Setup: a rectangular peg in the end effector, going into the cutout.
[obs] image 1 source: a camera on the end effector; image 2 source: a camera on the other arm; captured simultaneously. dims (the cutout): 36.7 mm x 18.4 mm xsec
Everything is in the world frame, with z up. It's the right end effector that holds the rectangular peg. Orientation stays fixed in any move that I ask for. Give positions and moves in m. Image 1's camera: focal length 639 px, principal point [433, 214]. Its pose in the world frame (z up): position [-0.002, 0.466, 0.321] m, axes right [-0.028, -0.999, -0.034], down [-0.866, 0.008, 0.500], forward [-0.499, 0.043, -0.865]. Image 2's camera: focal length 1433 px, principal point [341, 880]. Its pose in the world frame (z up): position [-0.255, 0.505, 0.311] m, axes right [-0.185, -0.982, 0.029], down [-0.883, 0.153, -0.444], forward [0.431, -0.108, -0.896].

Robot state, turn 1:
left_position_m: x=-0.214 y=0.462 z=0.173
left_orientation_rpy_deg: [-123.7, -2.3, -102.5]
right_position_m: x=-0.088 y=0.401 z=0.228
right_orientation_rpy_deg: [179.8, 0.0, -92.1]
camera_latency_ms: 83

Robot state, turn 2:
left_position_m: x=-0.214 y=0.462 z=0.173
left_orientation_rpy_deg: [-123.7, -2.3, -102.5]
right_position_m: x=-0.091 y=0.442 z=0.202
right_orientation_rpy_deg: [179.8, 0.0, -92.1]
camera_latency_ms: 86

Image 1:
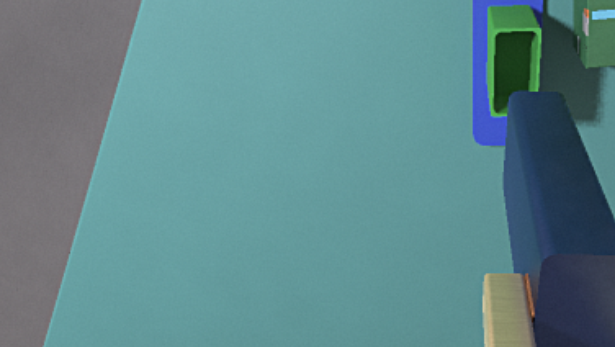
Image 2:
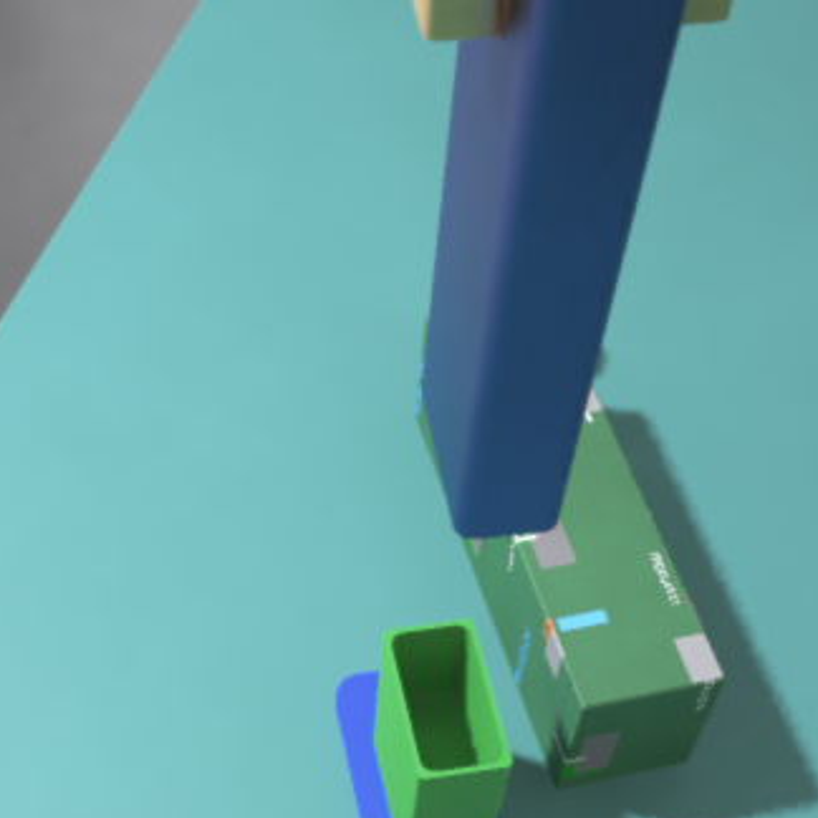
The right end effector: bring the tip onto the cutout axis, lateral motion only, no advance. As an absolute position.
x=-0.091 y=0.442 z=0.202
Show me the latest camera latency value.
86 ms
